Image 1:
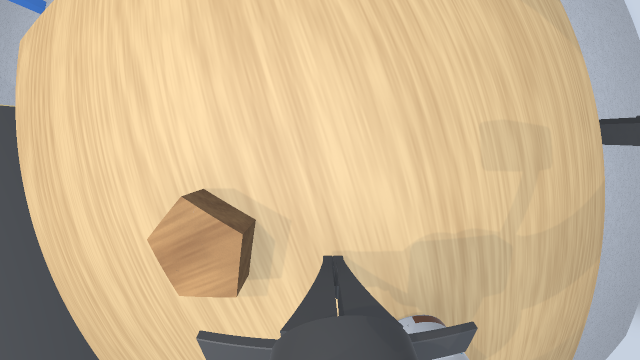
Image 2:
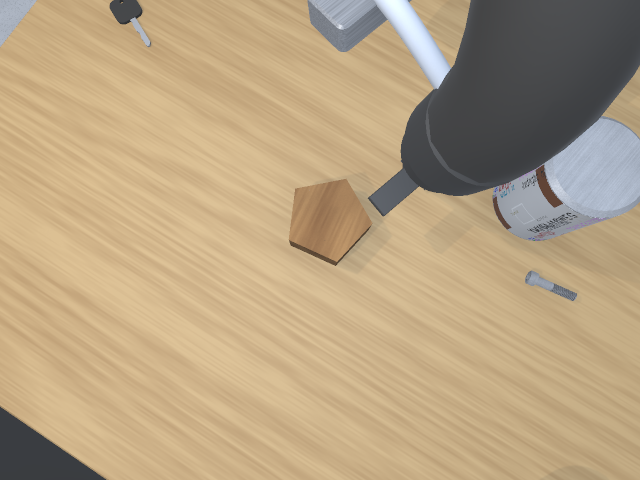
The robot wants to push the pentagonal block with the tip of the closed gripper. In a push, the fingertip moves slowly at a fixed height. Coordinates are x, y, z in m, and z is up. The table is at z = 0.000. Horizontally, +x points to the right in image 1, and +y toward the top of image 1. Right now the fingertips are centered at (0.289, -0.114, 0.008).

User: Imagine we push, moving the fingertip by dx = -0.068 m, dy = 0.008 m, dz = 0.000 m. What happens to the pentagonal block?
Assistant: It slides along with almost no turn.
